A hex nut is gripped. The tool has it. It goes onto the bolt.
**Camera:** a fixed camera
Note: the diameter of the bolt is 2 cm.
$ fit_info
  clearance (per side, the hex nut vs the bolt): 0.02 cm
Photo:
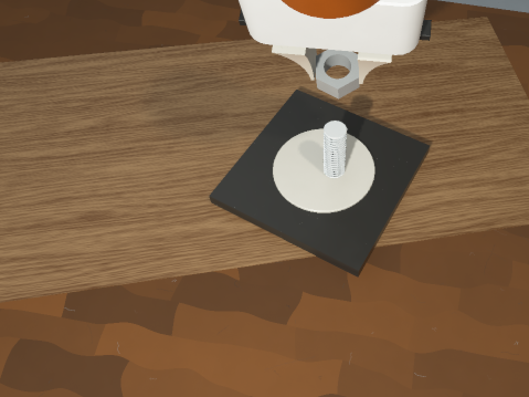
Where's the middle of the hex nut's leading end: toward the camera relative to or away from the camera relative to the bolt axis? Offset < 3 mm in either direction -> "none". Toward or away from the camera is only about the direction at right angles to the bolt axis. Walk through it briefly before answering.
Lower end at [338, 77], bolt at [335, 129]
Gap along the axis ≈ 46.0 mm
Pushed straight on, it lands at [337, 116]
Its miss has a component of 12.6 px away from the camera
Scale that way ≈ 0.93 px/mm
Offset = 12.6 / 0.93 = 13.5 mm
Answer: Away
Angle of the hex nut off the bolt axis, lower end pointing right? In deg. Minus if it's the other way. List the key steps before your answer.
Lower end at [338, 77]
10 mm back along its center line: [337, 70]
If it were straight, that would be at [338, 67]
The difference has a component of 0.6 px left
At about 1.33 px/mm, that's 0.6 / 1.33 = 0.5 mm
Its rear end leans asin(0.5 / 10) = 3° that way, so its lower end points right
Answer: 3
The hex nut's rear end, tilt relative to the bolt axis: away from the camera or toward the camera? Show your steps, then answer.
If it were straight, the hex nut would be seen about 45° from end-on
It's seen about 27° from end-on
Its rear end leans 45 - 27 = 18° toward the camera, so its lower end points away from the camera
Answer: Toward
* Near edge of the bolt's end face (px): [334, 137]
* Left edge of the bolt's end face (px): [324, 128]
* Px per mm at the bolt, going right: 1.2
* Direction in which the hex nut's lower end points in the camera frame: [0.01, 0.33, 0.95]
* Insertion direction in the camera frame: [-0.04, 0.60, 0.80]
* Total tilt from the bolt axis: 18°
